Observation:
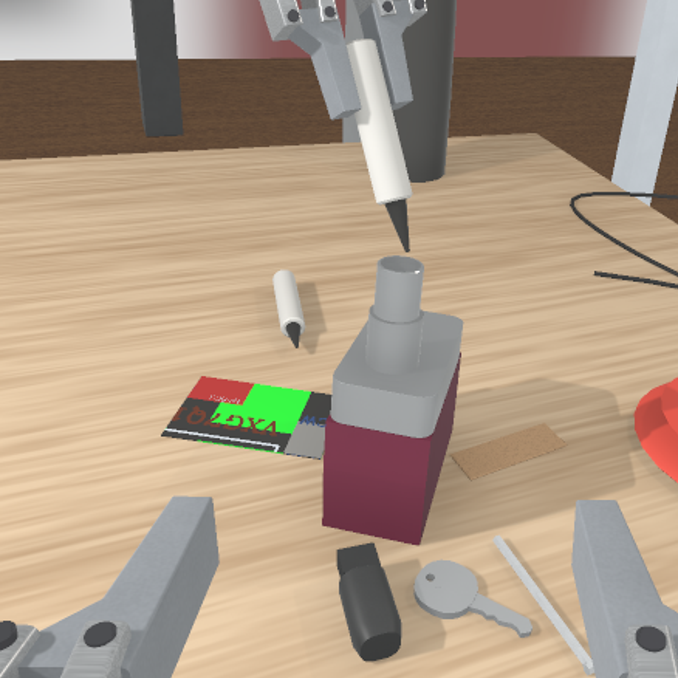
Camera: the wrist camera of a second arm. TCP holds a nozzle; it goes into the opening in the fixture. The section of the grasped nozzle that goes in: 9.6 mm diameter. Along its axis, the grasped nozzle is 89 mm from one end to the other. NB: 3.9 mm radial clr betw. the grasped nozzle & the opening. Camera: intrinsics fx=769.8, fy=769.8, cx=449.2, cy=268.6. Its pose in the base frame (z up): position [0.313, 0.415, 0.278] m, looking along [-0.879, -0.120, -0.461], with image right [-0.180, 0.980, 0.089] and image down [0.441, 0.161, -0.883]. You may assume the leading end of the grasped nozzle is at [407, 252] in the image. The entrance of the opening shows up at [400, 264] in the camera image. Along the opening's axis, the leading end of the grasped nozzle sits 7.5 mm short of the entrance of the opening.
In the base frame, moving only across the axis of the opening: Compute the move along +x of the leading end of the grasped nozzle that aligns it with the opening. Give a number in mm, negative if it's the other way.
-3.9
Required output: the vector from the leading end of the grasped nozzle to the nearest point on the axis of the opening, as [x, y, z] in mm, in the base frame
[-3.9, -3.3, -0.4]
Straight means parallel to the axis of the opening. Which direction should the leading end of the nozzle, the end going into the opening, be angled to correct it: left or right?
left
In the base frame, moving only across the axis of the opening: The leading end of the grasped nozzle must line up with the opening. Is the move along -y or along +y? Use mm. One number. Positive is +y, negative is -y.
-3.3
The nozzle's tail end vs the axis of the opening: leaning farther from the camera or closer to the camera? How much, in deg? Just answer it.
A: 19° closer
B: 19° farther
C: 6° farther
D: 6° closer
B
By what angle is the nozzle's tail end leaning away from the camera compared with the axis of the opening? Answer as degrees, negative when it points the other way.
19
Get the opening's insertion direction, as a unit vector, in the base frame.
[0.10, 0.00, -1.00]
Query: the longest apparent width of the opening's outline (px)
41 px
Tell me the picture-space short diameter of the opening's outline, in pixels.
15 px
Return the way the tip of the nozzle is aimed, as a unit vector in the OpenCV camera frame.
[0.23, 0.97, 0.07]
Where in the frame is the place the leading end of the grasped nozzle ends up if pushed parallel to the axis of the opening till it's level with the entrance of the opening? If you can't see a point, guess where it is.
[406, 268]
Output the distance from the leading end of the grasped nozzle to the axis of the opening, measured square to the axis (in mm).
5.1 mm
